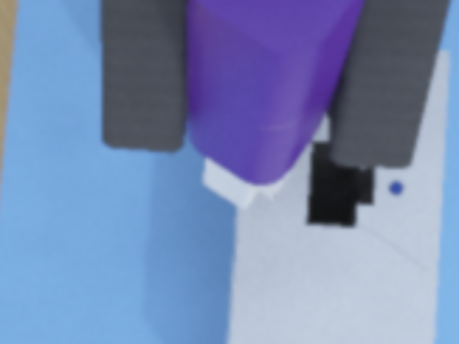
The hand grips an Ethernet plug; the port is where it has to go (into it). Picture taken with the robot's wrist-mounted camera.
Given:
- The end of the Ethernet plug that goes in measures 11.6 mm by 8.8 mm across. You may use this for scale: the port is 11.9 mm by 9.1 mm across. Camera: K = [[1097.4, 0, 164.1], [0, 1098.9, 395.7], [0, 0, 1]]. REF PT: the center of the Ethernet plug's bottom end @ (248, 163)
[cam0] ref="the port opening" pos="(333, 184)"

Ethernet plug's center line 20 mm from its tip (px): (258, 103)
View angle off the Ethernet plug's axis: 20.4 degrees
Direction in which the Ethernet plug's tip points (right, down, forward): [0.01, 0.14, 0.99]
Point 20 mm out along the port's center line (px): (357, 133)
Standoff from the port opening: 0.9 mm
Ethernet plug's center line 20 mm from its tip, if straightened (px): (258, 108)
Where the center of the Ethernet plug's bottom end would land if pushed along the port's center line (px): (247, 165)
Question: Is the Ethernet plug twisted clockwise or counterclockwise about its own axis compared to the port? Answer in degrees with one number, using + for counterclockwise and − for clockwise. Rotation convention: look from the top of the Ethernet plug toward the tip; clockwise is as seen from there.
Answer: -29.5
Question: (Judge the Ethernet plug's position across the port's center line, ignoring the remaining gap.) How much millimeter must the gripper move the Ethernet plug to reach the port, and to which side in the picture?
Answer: 11.9 mm to the right
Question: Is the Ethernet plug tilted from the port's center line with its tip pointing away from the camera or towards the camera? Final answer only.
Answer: Towards
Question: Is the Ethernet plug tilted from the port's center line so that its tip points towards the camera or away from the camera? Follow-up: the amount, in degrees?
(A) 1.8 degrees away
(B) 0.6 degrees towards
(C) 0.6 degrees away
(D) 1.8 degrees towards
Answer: D
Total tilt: 1.9 degrees
